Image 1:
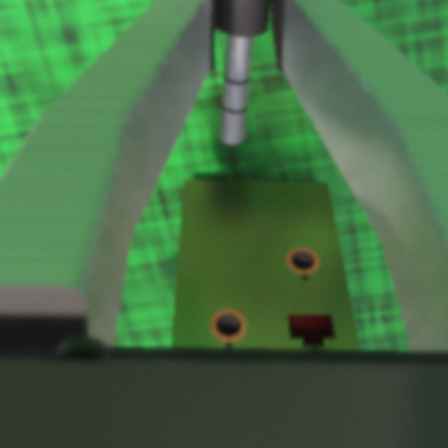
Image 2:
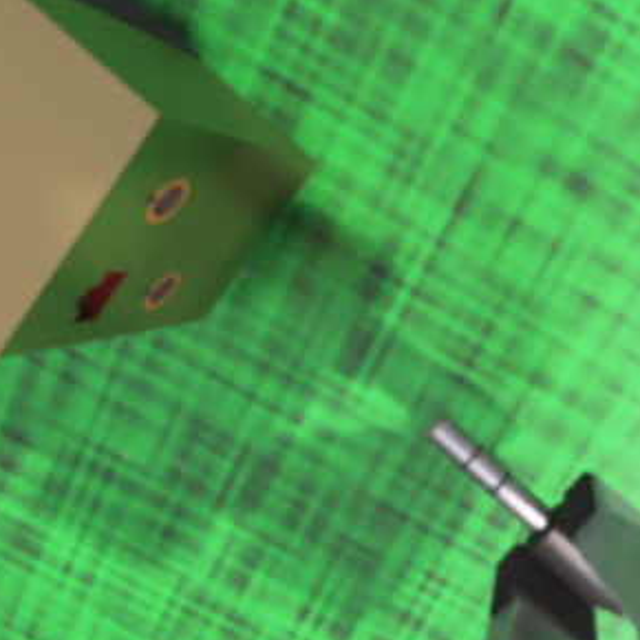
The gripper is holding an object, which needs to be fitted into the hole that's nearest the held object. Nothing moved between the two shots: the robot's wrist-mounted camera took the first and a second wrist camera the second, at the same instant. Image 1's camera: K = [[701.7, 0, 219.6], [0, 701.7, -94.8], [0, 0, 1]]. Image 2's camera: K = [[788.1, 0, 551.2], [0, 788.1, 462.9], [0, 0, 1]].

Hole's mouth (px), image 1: (228, 325)
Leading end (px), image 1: (231, 139)
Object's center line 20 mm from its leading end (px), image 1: (237, 64)
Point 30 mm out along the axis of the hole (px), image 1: (230, 239)
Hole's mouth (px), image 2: (168, 201)
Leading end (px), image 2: (433, 423)
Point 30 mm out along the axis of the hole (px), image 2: (300, 313)
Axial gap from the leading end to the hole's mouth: 61.6 mm
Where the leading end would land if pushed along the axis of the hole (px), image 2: (168, 198)
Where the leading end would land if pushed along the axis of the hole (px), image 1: (226, 326)
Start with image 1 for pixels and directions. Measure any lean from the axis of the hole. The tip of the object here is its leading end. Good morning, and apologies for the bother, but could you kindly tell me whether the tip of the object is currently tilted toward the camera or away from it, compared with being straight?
Toward
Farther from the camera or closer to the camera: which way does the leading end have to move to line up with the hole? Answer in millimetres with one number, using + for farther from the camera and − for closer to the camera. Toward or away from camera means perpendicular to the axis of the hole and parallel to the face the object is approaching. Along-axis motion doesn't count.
0.4
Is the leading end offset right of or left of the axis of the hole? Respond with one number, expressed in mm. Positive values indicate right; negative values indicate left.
-0.5
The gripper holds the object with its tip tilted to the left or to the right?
The tip is tilted to the left.
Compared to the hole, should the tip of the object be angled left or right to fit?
Right.
